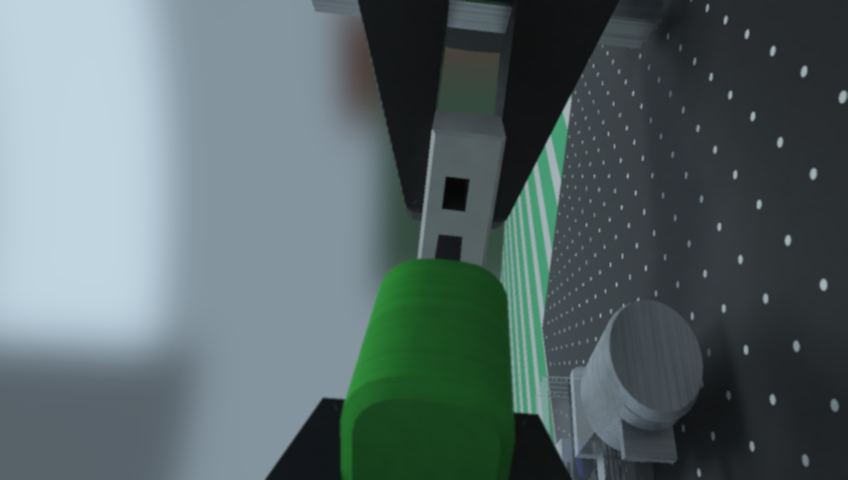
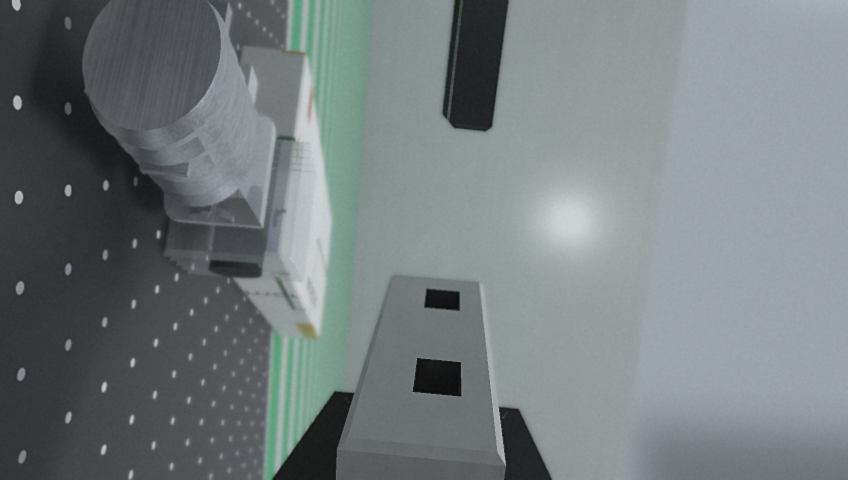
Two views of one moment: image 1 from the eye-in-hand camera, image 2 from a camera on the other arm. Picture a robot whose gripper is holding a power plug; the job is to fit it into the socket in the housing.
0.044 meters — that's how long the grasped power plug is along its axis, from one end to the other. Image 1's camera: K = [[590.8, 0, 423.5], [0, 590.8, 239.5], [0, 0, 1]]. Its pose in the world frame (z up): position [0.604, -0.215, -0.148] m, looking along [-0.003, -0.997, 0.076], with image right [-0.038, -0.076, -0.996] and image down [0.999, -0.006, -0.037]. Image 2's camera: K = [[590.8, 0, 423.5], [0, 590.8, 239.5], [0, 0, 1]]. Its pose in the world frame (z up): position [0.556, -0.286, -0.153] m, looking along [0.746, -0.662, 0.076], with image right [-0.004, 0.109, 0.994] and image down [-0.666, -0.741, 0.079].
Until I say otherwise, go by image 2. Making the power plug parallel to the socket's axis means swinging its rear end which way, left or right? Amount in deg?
left, 1°

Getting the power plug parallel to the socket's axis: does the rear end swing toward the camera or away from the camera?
toward

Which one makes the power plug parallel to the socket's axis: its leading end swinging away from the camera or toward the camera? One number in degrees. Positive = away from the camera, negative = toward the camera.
3

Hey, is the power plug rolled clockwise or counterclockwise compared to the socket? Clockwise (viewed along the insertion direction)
counterclockwise
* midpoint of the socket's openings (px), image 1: (449, 241)
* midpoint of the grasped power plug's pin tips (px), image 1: (444, 304)
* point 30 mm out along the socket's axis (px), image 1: (444, 314)
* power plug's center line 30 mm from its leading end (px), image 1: (429, 430)
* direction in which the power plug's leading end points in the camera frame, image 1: [0.10, -0.46, 0.88]
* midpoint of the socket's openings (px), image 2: (440, 332)
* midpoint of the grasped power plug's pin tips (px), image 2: (461, 123)
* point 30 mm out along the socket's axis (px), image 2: (463, 89)
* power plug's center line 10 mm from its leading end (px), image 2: (472, 32)
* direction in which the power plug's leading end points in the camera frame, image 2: [-0.11, 0.97, 0.24]
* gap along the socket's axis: 26.2 mm
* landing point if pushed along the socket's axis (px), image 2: (441, 331)
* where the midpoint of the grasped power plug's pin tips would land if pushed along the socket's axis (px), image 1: (448, 242)

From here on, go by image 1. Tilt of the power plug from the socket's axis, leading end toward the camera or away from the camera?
toward

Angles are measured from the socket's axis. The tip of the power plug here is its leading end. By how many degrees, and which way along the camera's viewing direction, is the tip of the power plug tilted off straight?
3° toward the camera

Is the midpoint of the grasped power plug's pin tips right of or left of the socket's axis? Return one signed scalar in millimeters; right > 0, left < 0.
-0.2
